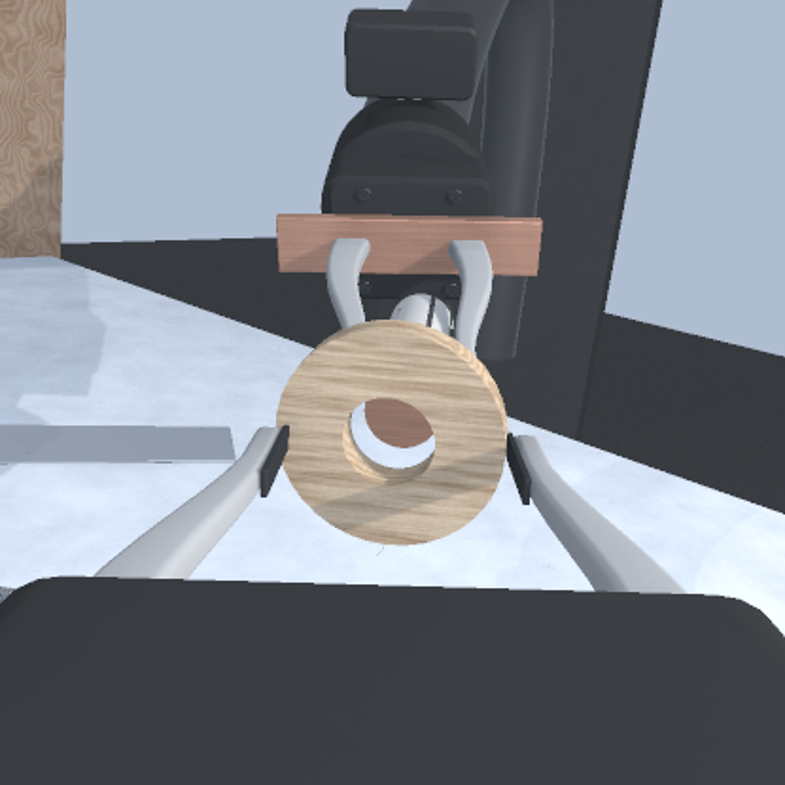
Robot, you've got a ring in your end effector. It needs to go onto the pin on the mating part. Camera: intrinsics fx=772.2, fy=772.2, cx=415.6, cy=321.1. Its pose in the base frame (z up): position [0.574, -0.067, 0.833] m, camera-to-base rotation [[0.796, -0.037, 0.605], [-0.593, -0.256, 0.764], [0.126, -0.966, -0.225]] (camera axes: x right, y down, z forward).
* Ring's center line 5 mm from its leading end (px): (390, 436)

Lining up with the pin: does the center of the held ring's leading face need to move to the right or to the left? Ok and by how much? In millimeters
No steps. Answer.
Right, 1.0 mm

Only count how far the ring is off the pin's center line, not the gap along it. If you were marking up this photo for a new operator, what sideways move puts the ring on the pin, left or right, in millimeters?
Right, 1.0 mm
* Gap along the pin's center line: 12.1 mm

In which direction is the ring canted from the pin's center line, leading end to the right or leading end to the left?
Right

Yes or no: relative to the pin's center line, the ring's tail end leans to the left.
Yes
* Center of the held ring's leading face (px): (395, 426)
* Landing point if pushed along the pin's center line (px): (399, 409)
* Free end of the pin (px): (402, 411)

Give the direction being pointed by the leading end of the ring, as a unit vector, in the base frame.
[0.71, 0.70, 0.08]

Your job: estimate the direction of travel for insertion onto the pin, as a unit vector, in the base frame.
[0.64, 0.77, 0.00]
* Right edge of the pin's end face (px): (440, 420)
